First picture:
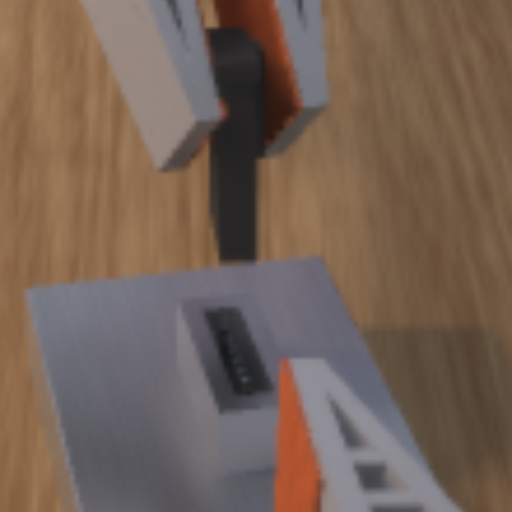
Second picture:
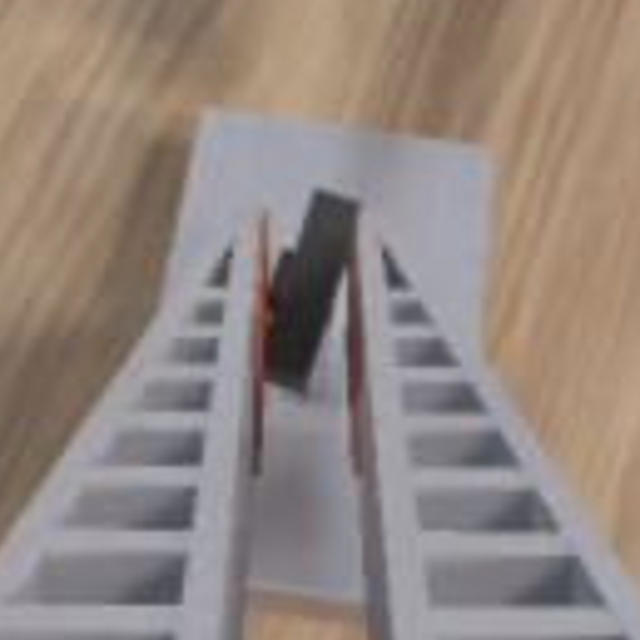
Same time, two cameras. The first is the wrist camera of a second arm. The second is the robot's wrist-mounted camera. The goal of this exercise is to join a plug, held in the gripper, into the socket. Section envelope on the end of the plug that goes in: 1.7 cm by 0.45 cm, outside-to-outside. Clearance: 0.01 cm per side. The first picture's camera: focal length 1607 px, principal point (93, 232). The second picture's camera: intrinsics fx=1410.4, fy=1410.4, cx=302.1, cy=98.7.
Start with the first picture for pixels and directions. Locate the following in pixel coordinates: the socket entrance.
(237, 349)
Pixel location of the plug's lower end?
(233, 238)
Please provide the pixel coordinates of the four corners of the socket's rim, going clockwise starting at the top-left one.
(202, 310), (238, 306), (274, 391), (236, 396)
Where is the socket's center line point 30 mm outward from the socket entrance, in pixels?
(248, 138)
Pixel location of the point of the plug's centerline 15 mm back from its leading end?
(231, 119)
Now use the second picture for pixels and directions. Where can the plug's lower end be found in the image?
(309, 318)
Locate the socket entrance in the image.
(313, 318)
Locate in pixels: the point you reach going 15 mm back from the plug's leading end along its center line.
(309, 296)
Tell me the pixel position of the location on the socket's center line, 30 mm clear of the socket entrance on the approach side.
(327, 205)
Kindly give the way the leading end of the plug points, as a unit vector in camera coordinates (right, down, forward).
[0.00, 0.30, 0.95]
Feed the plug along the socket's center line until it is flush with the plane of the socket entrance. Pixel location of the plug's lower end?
(304, 359)
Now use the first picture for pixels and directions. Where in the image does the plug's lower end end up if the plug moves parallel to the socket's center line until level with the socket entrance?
(229, 321)
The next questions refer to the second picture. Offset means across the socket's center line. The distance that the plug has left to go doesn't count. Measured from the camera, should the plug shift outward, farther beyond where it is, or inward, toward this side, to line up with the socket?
Outward
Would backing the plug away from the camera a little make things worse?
No
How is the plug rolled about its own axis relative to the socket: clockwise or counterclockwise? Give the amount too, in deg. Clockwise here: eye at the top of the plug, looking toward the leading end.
10° clockwise
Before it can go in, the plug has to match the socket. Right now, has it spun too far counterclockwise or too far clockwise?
clockwise
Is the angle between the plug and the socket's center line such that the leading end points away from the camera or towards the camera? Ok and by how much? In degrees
15° away
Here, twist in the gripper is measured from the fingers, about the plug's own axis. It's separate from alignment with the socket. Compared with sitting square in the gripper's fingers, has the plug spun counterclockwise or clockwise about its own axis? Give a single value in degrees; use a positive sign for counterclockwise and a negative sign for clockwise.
-18
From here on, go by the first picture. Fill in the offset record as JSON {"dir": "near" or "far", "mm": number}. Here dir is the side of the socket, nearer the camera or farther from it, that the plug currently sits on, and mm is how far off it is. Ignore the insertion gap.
{"dir": "far", "mm": 5.5}
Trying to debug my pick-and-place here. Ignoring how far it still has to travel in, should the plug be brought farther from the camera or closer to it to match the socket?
Closer
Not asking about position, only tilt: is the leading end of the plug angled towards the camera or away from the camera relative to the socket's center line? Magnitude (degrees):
14° towards
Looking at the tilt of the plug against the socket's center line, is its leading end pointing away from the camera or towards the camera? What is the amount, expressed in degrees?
14° towards
